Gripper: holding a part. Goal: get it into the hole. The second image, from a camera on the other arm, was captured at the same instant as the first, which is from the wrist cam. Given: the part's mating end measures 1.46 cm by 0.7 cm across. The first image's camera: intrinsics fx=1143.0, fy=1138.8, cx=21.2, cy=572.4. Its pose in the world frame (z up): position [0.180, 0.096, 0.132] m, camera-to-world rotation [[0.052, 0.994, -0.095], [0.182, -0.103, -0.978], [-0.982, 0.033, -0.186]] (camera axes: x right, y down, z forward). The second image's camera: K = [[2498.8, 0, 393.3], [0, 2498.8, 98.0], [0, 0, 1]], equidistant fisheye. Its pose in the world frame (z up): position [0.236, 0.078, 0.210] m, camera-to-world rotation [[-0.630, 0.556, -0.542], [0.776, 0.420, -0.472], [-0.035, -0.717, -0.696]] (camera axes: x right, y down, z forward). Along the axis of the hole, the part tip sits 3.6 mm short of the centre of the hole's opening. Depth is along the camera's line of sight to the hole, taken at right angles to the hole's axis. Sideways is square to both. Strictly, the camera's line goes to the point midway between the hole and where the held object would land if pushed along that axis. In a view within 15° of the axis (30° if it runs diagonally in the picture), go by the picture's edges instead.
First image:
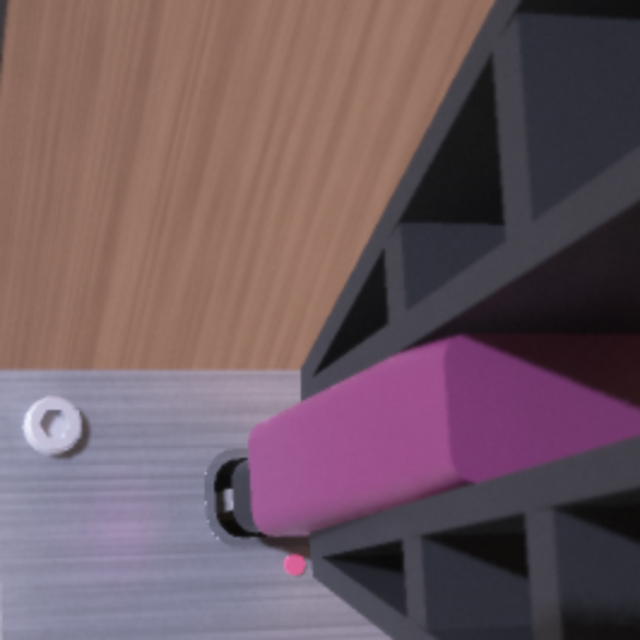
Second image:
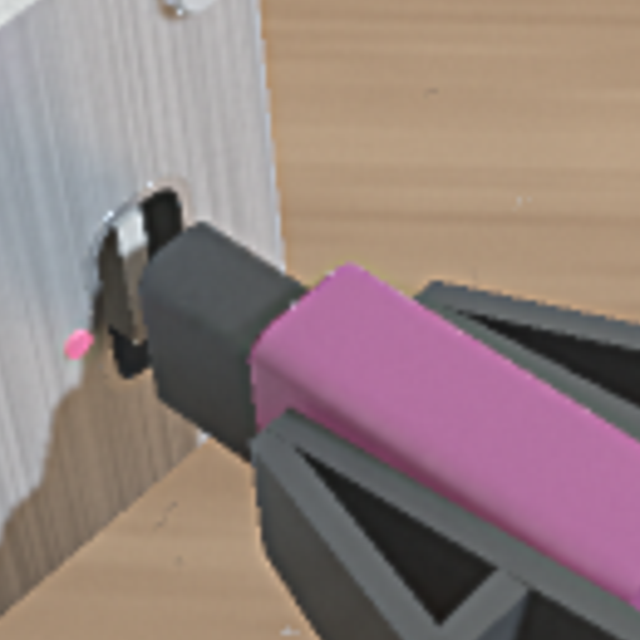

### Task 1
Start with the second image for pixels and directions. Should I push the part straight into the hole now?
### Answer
Yes. It's lined up and straight, so push it straight in.

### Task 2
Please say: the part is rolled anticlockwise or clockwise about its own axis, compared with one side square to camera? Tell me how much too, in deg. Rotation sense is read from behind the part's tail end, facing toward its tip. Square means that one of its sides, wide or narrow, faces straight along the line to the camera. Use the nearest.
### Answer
29° clockwise
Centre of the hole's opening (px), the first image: (289, 496)
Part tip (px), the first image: (304, 495)
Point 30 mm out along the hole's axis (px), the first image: (461, 443)
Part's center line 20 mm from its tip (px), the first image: (414, 461)
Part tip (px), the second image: (181, 312)
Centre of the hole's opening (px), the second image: (147, 285)
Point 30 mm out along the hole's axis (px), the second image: (491, 518)
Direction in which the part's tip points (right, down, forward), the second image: [-0.75, -0.44, 0.49]
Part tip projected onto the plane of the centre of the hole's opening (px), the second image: (144, 286)
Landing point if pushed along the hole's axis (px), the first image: (289, 499)

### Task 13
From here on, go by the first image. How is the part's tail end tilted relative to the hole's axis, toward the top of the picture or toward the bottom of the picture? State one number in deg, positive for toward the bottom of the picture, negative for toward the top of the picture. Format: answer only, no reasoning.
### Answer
0
